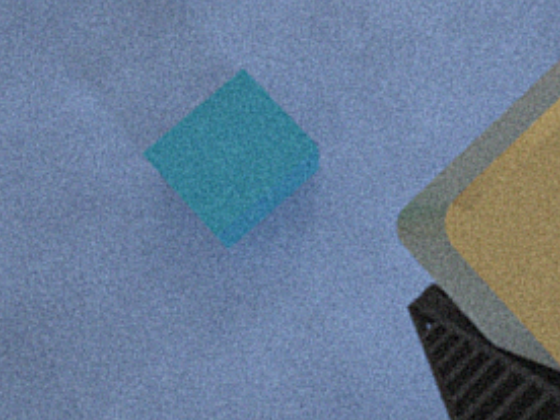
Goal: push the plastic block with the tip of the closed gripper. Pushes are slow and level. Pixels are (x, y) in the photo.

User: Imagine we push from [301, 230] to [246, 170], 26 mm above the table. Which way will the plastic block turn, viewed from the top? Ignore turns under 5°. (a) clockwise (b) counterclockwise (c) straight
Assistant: c
